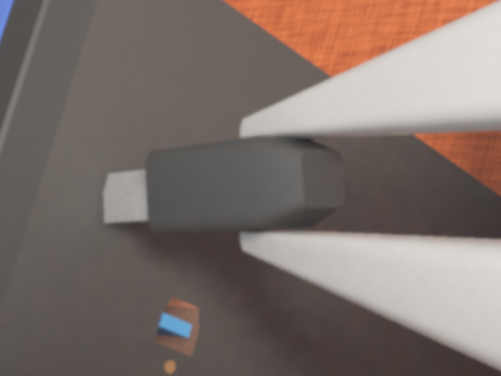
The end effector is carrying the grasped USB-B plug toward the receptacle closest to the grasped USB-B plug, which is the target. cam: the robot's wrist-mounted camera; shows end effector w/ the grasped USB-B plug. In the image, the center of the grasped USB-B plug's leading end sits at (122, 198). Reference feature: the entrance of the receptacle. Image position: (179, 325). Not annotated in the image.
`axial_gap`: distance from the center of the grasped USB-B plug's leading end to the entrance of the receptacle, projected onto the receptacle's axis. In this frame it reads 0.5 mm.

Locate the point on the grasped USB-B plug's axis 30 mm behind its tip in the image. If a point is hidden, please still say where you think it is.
(276, 183)
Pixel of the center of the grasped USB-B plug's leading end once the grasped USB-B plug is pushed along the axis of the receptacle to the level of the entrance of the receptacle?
(120, 198)
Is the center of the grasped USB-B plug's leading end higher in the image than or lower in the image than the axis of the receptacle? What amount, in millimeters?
Higher, 19 mm
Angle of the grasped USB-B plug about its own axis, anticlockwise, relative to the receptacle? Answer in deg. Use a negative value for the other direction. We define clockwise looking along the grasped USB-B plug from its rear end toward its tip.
21.6
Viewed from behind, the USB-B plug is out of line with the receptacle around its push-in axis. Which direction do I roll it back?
Clockwise
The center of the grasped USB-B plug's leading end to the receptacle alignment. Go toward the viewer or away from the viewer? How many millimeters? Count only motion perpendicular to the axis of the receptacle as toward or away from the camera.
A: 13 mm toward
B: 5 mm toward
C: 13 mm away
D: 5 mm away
C
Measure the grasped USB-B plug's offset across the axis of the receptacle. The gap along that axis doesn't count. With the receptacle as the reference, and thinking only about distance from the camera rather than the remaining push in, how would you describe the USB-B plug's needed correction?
Further from the camera
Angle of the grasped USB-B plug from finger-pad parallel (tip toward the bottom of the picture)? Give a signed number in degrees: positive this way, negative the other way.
4.3
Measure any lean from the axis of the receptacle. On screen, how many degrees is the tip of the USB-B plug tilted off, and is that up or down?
2.6°, down
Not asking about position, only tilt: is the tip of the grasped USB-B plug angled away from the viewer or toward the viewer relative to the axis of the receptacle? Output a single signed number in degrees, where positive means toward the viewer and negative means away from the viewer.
3.3
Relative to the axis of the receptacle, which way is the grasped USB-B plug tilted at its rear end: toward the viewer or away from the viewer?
Away
